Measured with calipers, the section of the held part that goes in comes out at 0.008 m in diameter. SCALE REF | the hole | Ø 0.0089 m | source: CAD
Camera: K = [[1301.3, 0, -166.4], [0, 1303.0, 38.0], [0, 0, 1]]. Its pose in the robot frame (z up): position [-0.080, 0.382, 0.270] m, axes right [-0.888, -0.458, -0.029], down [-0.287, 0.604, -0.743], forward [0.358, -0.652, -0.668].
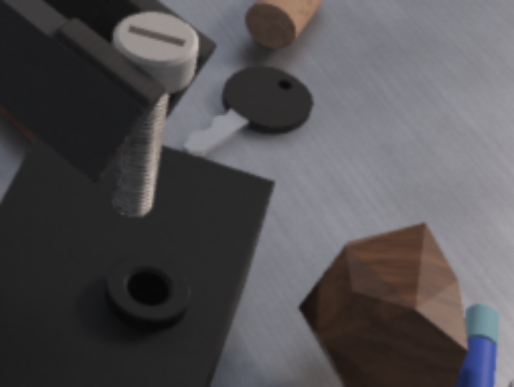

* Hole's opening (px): (148, 286)
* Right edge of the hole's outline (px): (169, 291)
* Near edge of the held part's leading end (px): (128, 217)
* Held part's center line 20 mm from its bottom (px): (142, 133)
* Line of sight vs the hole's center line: 39 deg
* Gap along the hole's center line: 22 mm
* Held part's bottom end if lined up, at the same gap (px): (162, 218)
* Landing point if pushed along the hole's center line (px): (119, 270)
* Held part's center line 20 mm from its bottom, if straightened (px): (144, 135)
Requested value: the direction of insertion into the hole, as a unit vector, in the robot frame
[0.00, 0.00, -1.00]
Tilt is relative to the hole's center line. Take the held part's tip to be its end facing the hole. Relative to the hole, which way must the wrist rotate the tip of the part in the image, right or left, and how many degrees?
Left, 2 degrees
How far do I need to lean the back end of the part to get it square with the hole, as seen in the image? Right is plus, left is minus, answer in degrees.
2°
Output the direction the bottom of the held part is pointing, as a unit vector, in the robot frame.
[-0.03, 0.02, -1.00]
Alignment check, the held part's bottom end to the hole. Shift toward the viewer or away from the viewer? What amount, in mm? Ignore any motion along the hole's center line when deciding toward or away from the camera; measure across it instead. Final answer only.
2 mm toward
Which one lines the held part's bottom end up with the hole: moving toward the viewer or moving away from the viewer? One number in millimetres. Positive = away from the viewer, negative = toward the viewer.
-2
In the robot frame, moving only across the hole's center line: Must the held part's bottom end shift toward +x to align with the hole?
No
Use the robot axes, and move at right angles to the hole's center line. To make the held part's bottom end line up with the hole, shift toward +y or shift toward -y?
+y
